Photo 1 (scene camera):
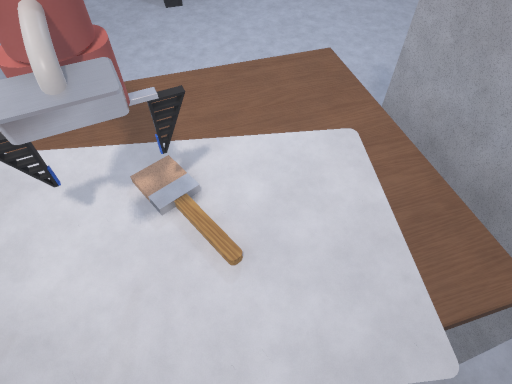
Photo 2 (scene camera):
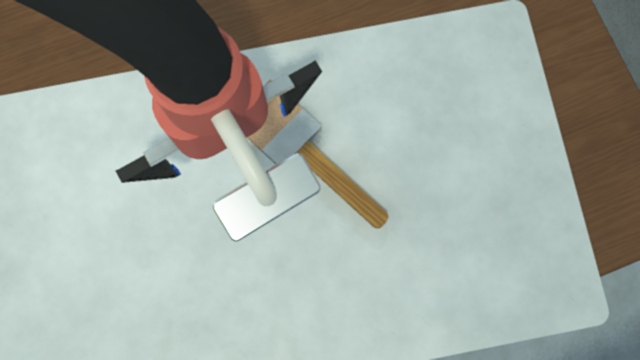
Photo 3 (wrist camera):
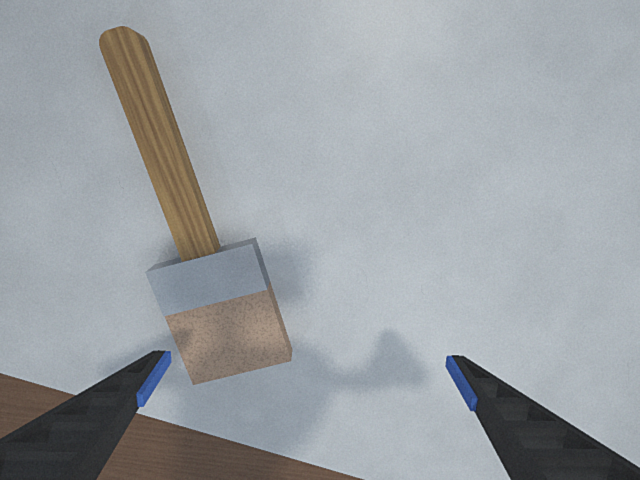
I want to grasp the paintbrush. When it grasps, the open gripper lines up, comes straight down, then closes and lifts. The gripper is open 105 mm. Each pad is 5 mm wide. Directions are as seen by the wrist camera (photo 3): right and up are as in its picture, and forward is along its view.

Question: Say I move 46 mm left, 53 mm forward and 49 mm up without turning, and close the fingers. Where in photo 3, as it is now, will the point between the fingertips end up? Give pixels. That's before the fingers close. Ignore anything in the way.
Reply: (223, 233)

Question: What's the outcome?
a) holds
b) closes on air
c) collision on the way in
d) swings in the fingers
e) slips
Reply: a
